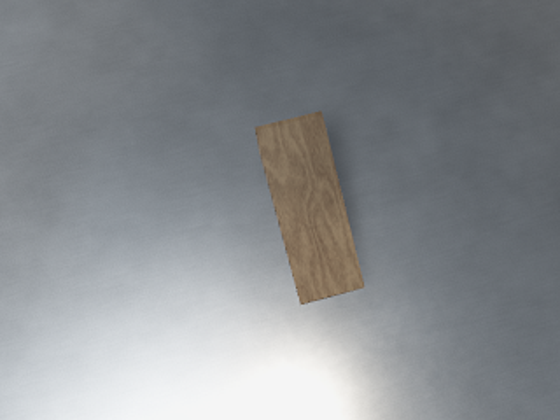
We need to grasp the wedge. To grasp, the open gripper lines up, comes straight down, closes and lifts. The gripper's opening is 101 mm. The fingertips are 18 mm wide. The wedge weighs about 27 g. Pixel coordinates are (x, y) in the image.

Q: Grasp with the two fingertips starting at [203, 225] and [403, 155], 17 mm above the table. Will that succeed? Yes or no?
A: Yes
